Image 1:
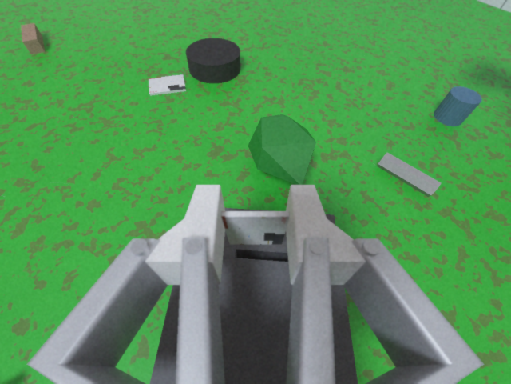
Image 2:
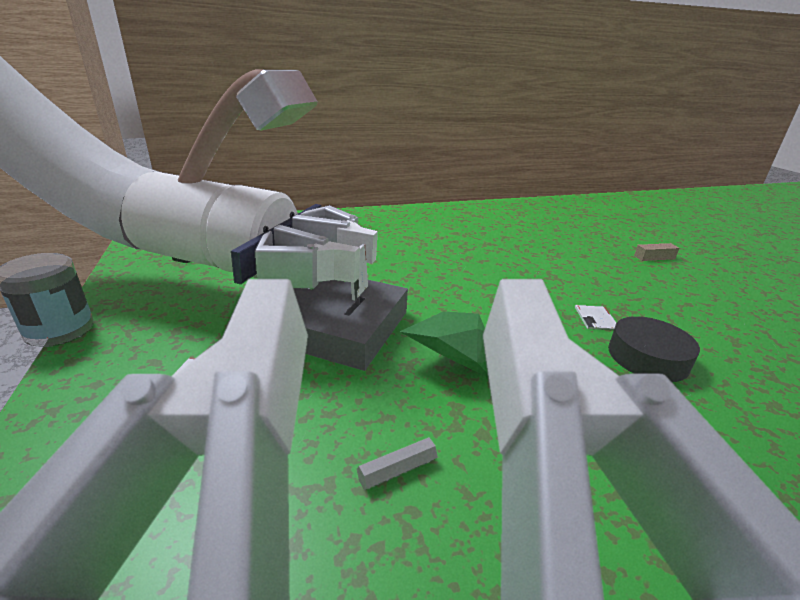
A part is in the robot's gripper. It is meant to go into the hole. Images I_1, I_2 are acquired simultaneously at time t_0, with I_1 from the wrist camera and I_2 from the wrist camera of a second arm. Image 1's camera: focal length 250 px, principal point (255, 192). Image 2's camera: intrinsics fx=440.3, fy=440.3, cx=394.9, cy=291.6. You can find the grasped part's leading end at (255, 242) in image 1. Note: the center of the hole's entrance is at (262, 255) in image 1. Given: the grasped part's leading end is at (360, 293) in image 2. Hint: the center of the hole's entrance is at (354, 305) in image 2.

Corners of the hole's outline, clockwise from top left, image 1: (236, 249), (289, 252), (289, 261), (235, 257)
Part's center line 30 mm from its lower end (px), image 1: (255, 216)
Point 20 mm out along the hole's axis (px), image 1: (265, 238)
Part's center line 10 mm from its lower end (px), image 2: (359, 279)
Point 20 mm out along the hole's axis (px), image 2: (354, 280)
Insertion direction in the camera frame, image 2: [-0.04, 0.87, 0.49]
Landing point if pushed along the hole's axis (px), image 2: (360, 304)
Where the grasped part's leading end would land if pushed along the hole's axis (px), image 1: (255, 249)
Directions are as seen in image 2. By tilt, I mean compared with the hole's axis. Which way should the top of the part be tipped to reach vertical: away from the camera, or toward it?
toward
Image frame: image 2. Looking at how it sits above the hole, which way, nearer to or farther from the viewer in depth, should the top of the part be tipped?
Toward the viewer
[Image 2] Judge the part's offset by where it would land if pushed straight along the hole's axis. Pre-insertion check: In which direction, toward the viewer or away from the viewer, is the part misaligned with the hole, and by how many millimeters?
Away from the viewer, 2.3 mm
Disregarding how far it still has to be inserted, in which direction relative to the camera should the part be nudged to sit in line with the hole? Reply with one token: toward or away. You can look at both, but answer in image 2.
toward
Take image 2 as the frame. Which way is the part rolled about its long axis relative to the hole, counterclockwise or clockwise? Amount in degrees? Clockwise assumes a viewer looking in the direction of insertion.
Counterclockwise, 3.1°
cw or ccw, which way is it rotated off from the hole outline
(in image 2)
ccw
